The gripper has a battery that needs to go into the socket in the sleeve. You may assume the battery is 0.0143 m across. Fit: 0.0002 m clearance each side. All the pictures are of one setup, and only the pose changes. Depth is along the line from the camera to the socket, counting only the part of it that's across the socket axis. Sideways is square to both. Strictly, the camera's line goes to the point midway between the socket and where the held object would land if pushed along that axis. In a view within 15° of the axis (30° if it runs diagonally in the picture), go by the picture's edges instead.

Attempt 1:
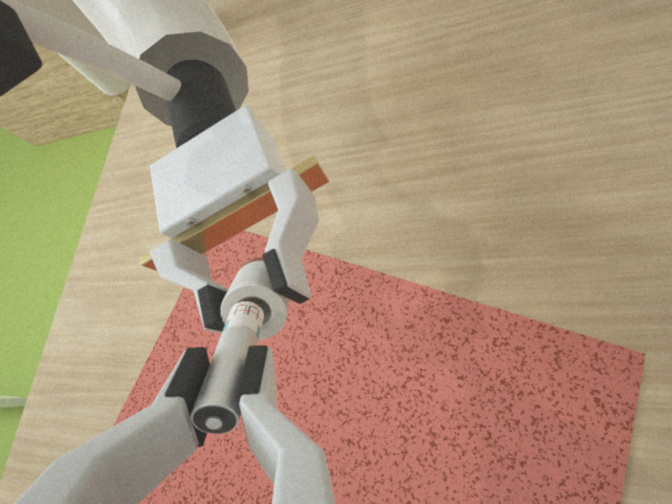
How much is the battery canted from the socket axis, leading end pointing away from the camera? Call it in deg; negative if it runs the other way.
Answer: -6.4
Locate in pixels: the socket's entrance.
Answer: [253, 313]
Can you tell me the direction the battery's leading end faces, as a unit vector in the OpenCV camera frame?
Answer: [-0.04, -0.47, 0.88]

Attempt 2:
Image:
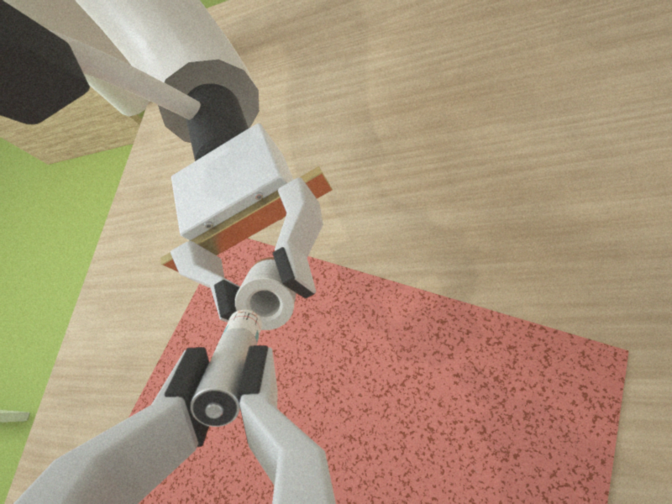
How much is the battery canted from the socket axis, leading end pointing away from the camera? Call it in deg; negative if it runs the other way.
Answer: +1.9
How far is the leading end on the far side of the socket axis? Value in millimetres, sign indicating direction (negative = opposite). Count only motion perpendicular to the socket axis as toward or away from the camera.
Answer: +3
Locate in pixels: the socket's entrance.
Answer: [264, 305]
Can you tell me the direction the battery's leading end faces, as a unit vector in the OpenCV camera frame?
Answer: [-0.08, -0.30, 0.95]

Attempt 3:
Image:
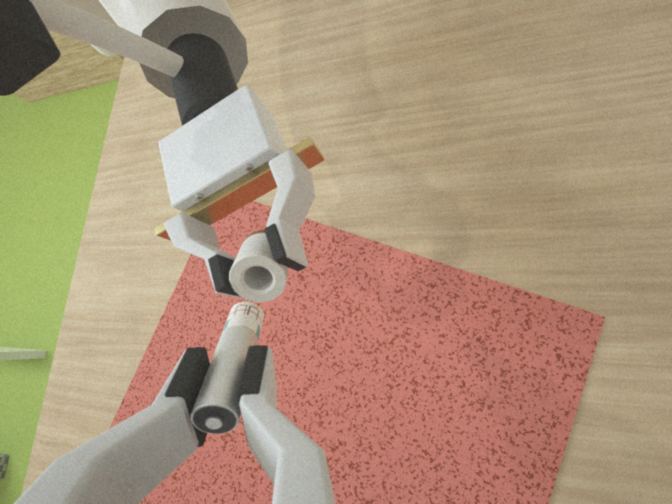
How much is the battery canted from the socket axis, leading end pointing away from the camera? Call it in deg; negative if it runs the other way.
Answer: 0.0
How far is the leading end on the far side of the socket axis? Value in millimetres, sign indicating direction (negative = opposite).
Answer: 0
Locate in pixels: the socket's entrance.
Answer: [257, 280]
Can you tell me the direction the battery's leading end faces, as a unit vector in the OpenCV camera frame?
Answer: [-0.04, -0.47, 0.88]

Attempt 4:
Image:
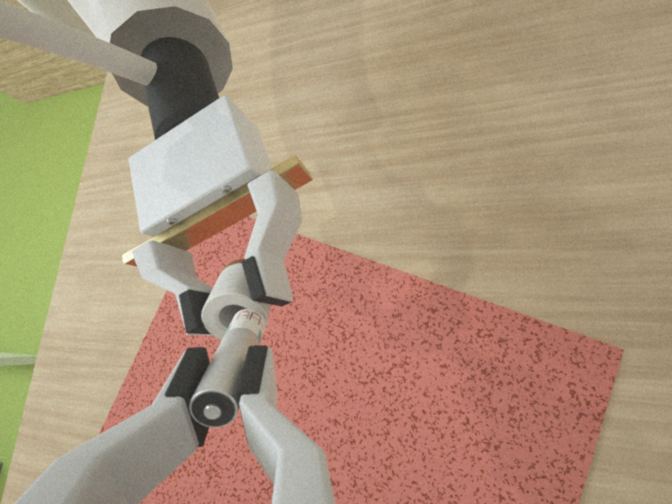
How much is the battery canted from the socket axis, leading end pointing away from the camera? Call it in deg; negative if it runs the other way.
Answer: +9.2
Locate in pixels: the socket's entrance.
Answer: [234, 320]
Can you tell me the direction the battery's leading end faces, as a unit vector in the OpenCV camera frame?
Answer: [-0.03, -0.32, 0.95]

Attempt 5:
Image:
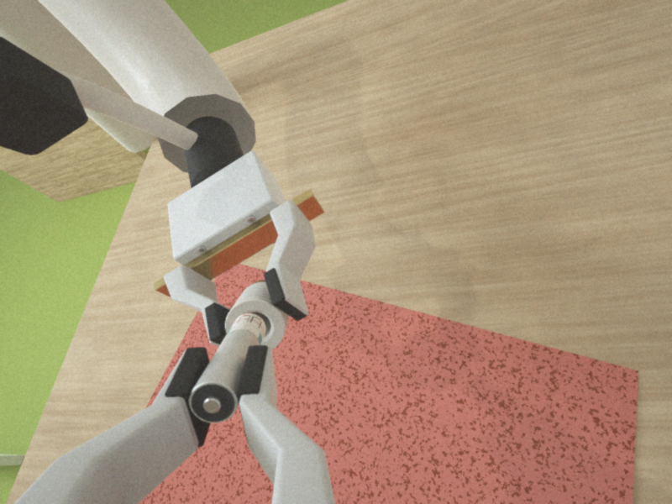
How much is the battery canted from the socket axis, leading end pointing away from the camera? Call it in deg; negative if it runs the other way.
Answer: +0.3
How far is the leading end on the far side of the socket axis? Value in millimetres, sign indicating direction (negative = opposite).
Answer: -4
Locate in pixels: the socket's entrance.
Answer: [255, 327]
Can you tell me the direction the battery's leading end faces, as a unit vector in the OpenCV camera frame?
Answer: [-0.04, -0.23, 0.97]

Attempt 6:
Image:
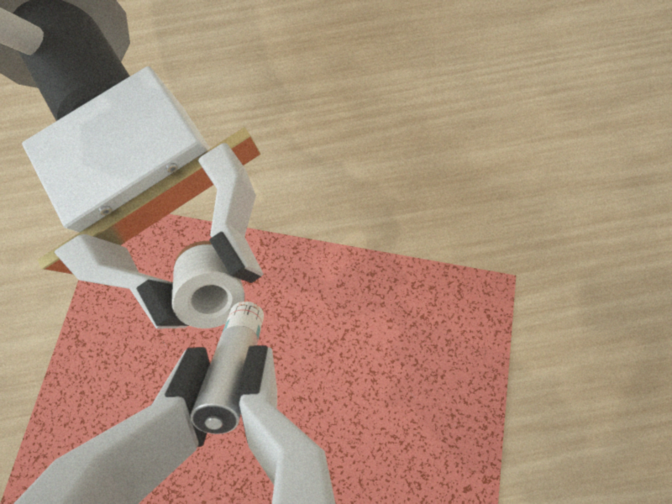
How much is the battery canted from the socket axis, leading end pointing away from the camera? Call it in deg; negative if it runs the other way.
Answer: +0.6
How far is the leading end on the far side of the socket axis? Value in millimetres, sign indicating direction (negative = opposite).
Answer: +8
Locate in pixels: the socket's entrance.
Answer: [210, 301]
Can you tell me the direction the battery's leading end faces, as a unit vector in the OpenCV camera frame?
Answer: [-0.04, -0.47, 0.88]

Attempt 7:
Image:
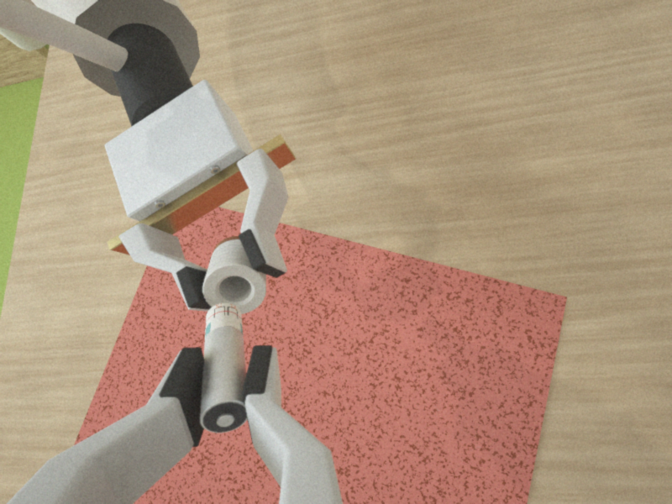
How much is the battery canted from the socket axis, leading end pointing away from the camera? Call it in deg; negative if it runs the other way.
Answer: +1.9
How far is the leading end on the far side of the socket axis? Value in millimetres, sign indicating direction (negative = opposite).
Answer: +3
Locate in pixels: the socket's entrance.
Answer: [235, 291]
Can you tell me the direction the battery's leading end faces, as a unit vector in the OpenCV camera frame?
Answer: [-0.30, -0.45, 0.84]

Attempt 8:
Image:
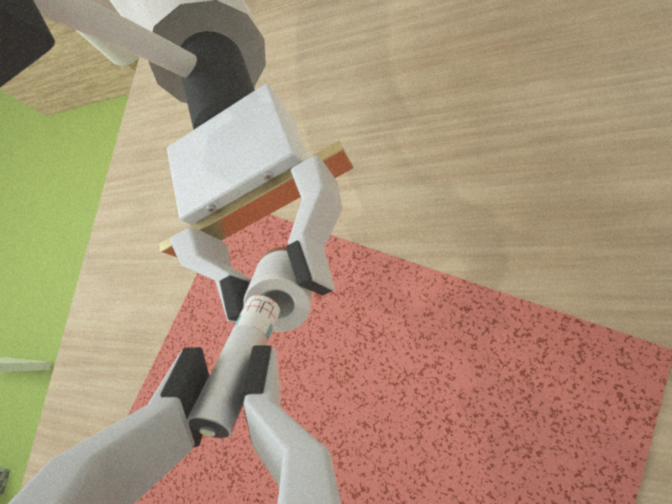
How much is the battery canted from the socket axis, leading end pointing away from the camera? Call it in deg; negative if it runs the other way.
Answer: -15.8
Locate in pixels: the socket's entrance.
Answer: [277, 306]
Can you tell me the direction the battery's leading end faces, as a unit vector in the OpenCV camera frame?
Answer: [0.17, -0.63, 0.76]
